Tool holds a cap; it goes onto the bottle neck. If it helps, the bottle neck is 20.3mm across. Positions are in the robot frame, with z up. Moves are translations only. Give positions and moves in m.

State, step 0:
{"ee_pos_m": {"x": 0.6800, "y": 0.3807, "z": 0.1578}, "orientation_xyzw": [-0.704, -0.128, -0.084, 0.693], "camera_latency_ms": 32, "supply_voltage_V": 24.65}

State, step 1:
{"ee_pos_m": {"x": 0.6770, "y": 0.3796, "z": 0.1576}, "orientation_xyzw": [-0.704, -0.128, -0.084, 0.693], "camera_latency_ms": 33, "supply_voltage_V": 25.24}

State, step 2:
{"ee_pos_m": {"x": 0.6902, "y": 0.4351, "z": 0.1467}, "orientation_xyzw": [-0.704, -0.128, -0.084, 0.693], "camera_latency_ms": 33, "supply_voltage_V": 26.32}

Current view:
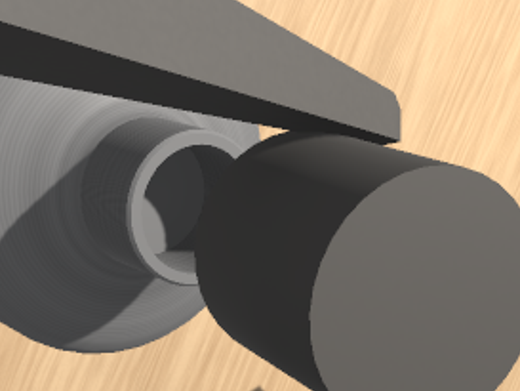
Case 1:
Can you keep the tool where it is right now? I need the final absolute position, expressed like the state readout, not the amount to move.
{"x": 0.6902, "y": 0.4351, "z": 0.1467}

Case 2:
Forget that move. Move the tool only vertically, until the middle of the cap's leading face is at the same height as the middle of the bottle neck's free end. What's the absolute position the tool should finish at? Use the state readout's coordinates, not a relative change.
{"x": 0.6902, "y": 0.4351, "z": 0.1179}

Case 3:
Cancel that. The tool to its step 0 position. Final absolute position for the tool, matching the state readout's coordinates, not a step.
{"x": 0.6800, "y": 0.3807, "z": 0.1578}
